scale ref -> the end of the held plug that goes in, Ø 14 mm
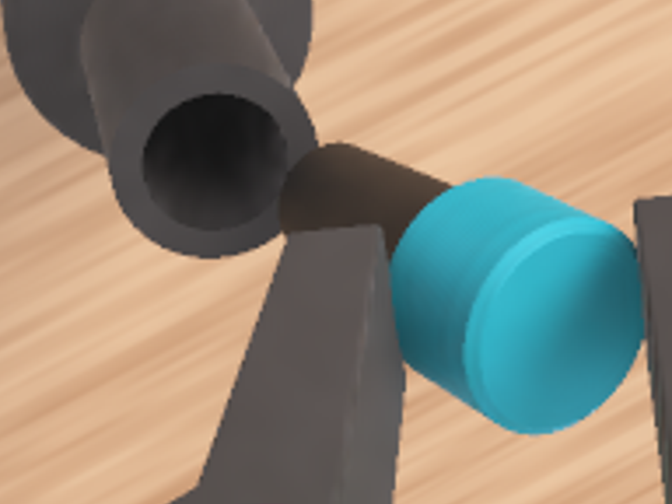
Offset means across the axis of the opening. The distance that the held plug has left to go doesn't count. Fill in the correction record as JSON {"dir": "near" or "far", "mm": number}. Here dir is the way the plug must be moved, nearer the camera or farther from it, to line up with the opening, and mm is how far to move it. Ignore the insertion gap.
{"dir": "near", "mm": 7}

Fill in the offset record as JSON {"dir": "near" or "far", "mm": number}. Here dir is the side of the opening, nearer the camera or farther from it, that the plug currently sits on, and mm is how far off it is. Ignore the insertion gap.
{"dir": "far", "mm": 7}

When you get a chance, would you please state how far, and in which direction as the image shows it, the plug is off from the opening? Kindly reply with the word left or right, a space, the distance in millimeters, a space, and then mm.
right 9 mm

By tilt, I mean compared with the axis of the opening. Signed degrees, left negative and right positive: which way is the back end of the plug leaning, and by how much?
+19°

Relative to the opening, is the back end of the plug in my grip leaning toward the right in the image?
Yes
